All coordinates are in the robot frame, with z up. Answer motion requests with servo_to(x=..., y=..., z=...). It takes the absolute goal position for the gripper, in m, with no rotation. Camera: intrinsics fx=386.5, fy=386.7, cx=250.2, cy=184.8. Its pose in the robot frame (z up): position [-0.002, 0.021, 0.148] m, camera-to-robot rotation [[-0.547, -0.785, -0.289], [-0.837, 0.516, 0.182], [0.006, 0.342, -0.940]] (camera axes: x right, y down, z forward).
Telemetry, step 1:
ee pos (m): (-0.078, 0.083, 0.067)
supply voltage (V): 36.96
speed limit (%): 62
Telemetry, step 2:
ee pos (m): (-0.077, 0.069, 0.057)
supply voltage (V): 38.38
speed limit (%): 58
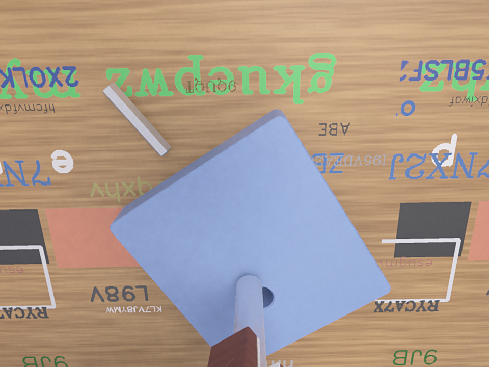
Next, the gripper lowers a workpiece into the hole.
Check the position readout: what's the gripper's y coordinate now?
0.069 m

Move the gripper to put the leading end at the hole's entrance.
servo_to(x=-0.086, y=0.069, z=0.056)

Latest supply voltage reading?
38.38 V

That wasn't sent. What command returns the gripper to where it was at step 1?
servo_to(x=-0.078, y=0.083, z=0.067)
